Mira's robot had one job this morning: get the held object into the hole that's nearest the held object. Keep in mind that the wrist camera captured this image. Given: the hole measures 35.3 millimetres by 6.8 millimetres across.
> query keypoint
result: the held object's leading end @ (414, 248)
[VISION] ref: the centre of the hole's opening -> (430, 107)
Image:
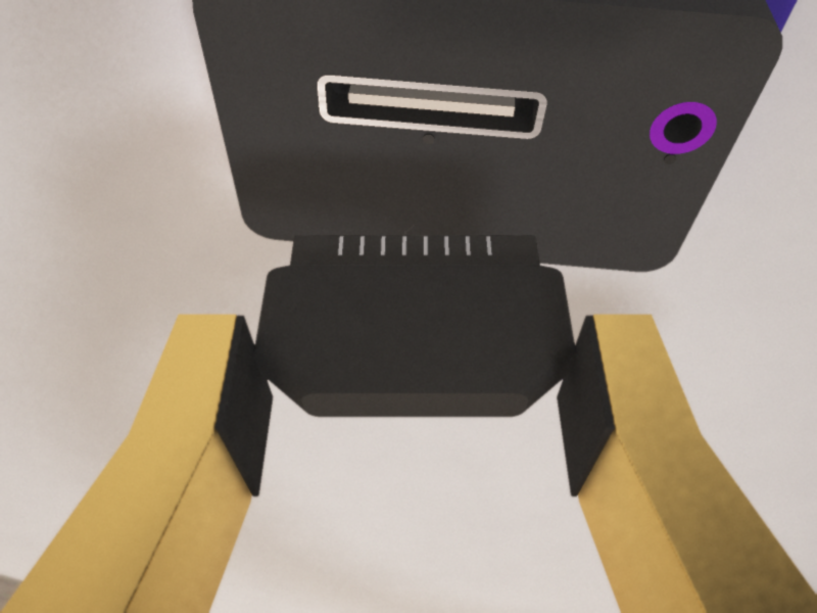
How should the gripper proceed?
Tilt the held object's rear end 5 degrees to the left, pivoting on its leading end. Roll it 2 degrees clockwise, as seen from its rear end. Move the held object 4.3 mm toward the viewer. Then slide it straight in.
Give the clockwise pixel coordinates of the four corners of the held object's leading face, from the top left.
(293, 233), (536, 233), (530, 261), (299, 261)
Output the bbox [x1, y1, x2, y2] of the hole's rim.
[324, 81, 540, 133]
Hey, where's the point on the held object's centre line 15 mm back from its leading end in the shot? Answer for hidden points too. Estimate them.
(414, 333)
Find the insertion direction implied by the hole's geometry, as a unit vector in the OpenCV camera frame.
[0.09, -0.78, 0.61]
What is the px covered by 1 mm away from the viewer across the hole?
5.1
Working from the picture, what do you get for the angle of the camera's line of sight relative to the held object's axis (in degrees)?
49
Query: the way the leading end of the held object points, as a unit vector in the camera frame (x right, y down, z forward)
[0.00, -0.80, 0.59]
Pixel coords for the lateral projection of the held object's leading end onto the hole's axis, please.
(416, 227)
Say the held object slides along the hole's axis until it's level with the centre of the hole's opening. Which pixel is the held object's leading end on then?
(428, 129)
